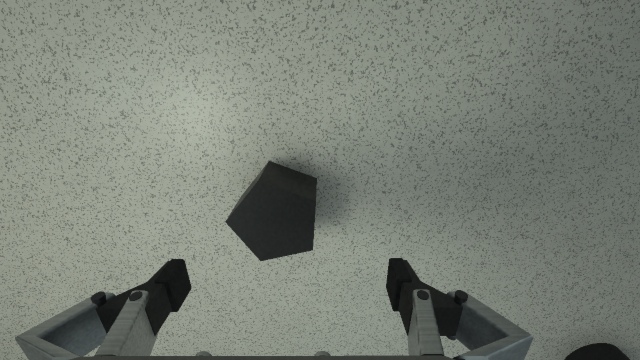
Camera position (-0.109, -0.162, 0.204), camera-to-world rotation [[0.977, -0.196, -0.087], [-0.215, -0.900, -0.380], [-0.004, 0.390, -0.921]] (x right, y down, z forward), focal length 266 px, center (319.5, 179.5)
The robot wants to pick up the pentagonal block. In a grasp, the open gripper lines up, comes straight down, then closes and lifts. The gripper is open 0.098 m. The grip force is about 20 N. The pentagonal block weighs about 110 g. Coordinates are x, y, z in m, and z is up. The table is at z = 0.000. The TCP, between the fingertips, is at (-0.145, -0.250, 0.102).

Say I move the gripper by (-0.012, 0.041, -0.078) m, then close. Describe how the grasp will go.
The fingers miss it, and close on air.

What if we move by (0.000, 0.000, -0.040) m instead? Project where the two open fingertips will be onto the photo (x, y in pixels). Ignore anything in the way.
(217, 229) and (372, 228)

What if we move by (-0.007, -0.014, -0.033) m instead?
(212, 255) and (367, 254)

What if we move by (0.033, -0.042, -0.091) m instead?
(292, 229) and (406, 229)

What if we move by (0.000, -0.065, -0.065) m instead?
(257, 277) and (378, 277)
